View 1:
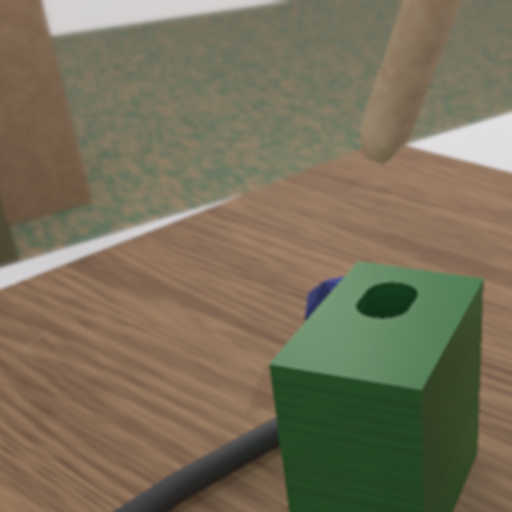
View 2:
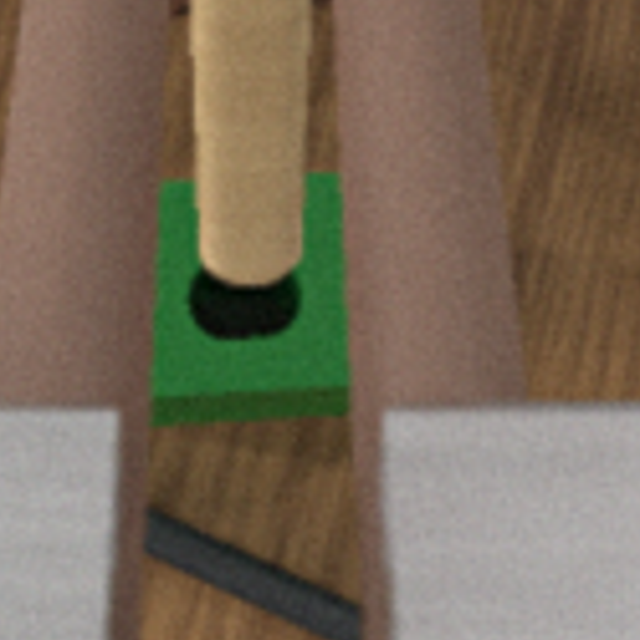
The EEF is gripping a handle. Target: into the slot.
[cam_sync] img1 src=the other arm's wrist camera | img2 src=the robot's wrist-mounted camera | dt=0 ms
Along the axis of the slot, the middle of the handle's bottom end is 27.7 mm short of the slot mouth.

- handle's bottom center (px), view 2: [250, 267]
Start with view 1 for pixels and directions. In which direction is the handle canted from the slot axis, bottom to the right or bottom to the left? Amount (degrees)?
20° left
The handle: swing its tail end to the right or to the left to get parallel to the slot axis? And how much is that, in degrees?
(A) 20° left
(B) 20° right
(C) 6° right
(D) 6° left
A
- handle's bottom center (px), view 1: [378, 153]
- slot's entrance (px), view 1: [387, 299]
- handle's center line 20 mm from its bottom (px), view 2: [250, 167]
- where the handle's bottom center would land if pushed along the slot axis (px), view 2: [245, 302]
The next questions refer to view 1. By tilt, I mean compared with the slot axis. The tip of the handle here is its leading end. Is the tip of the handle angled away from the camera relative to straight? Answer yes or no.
yes
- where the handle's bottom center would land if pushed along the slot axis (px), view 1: [384, 299]
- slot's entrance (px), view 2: [244, 297]
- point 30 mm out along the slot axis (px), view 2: [250, 258]
